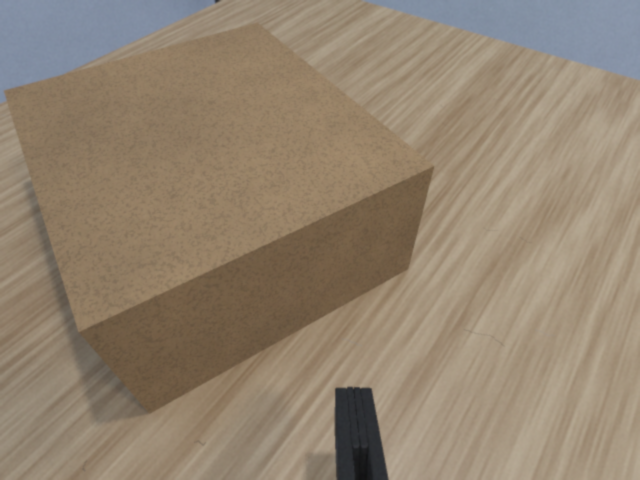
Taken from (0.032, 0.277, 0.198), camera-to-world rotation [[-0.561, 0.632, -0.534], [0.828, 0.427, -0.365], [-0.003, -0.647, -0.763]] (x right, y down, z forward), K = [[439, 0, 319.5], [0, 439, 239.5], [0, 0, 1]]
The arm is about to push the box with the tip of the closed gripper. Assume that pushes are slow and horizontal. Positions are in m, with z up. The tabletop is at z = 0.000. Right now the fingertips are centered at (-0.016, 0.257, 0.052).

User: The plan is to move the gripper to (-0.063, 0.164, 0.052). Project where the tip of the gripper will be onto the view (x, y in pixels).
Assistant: (233, 210)

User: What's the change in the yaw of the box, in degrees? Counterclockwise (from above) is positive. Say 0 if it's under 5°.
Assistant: 0

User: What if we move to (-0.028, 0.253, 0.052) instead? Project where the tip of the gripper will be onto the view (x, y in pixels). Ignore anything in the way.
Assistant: (361, 371)

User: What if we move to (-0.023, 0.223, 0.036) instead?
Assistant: (284, 358)

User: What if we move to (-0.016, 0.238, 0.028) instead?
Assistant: (308, 401)

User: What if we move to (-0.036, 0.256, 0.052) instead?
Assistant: (378, 359)
